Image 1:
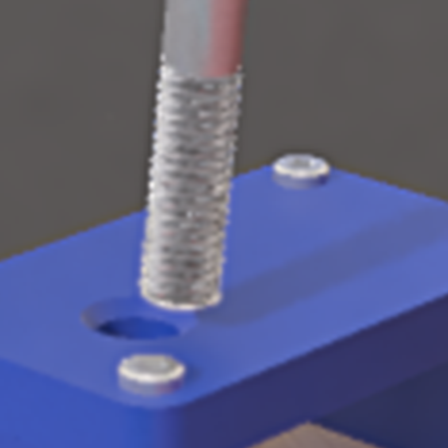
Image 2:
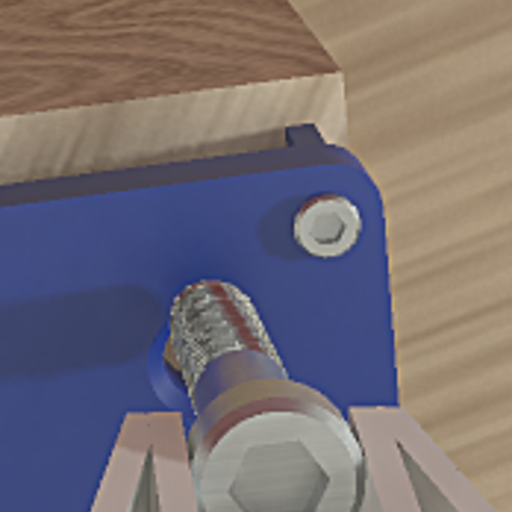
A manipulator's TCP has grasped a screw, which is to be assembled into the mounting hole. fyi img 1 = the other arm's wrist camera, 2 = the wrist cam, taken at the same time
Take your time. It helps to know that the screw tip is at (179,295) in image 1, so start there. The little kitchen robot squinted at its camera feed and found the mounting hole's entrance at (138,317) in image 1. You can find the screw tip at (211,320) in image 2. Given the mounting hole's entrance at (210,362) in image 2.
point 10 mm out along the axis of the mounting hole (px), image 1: (141,222)
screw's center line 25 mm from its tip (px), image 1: (202,53)
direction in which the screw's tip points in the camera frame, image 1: [-0.07, 0.88, 0.47]
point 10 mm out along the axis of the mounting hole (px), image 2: (221,401)
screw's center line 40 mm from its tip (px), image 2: (267,457)
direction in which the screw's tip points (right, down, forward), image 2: [-0.01, -0.24, 0.97]
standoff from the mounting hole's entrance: 4 mm
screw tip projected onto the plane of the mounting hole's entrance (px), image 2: (207,307)
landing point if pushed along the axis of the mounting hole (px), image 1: (178,332)
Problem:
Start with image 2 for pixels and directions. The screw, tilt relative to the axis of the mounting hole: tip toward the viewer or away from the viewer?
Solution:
away
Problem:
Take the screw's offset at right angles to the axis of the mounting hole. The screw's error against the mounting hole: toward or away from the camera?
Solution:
Toward
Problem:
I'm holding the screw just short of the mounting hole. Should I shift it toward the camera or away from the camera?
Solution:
I should shift it away from the camera.
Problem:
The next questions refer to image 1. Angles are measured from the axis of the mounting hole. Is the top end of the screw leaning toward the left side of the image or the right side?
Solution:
Right side
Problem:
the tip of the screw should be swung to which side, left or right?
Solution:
right
